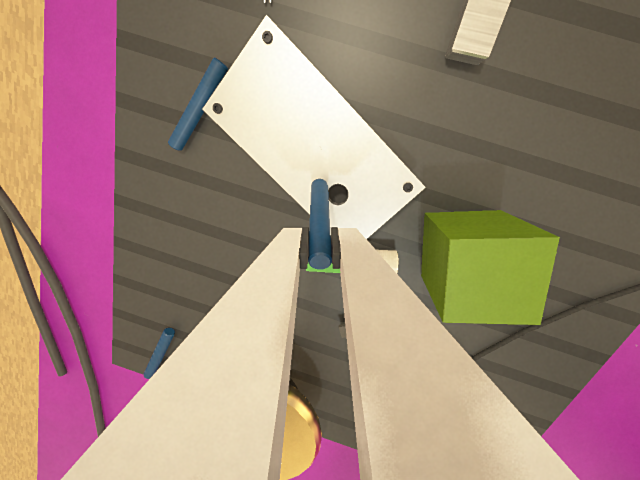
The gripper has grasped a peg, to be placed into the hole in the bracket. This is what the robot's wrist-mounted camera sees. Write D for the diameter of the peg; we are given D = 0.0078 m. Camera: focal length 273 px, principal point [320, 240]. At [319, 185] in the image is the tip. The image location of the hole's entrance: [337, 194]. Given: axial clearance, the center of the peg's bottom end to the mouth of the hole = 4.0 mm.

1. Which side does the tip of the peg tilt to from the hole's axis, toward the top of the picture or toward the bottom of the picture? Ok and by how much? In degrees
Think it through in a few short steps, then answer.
Tip at [319, 185]
50 mm back along its center line: [320, 262]
If it were straight, that would be at [295, 209]
The difference has a component of 55.6 px toward the bottom of the picture
At about 3.1 px/mm, that's 55.6 / 3.1 = 17.9 mm
Its back end leans asin(17.9 / 50) = 21° that way, so its tip points toward the top of the picture
Final answer: up, 21 degrees
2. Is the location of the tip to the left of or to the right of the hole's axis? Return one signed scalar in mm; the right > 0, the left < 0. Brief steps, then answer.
Tip at [319, 185], hole at [337, 194]
Gap along the axis ≈ 4.0 mm
Pushed straight in, it lands at [320, 184]
Its miss has a component of 17.3 px to the left
Scale that way ≈ 2.09 px/mm
Offset = 17.3 / 2.09 = 8.3 mm
Final answer: -8.3
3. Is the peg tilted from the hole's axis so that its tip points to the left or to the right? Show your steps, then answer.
Tip at [319, 185]
50 mm back along its center line: [320, 262]
If it were straight, that would be at [295, 209]
The difference has a component of 21.9 px to the right
At about 3.22 px/mm, that's 21.9 / 3.22 = 6.8 mm
Its back end leans asin(6.8 / 50) = 8° that way, so its tip points to the left
Final answer: left
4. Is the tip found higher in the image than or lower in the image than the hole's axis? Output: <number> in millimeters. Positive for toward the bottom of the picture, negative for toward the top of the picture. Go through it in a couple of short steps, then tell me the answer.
Tip at [319, 185], hole at [337, 194]
Gap along the axis ≈ 4.0 mm
Pushed straight in, it lands at [320, 184]
Its miss has a component of 9.8 px toward the top of the picture
Scale that way ≈ 2.11 px/mm
Offset = 9.8 / 2.11 = 4.6 mm
Final answer: -4.6
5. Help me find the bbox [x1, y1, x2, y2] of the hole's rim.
[327, 183, 348, 205]
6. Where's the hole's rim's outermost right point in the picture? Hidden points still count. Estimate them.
[348, 194]
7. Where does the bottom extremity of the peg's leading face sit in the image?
[319, 191]
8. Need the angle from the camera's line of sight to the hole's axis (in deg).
11 degrees
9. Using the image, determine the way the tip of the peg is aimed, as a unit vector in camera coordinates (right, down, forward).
[-0.01, -0.64, 0.76]
